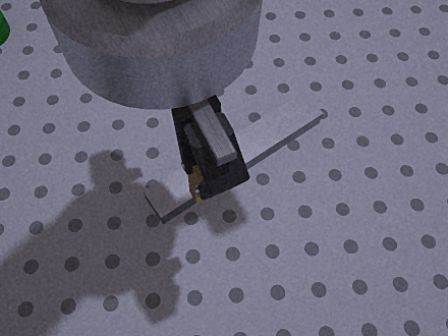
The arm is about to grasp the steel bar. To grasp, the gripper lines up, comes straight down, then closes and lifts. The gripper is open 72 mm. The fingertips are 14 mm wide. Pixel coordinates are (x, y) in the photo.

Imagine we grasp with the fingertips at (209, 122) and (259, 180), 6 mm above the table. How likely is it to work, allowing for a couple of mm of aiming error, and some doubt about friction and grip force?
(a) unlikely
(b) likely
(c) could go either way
b
